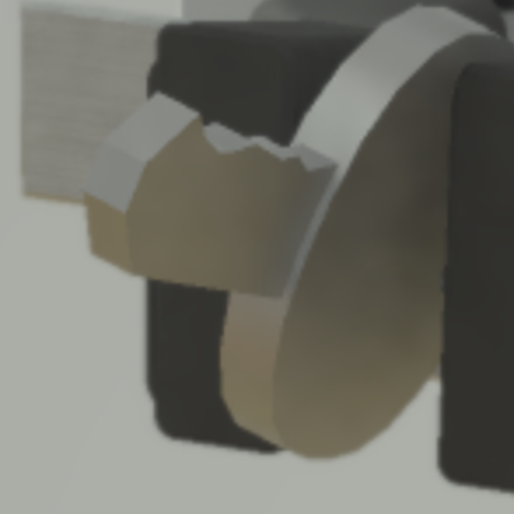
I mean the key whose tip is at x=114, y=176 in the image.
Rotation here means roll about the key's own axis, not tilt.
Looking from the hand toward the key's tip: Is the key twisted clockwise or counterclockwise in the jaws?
counterclockwise
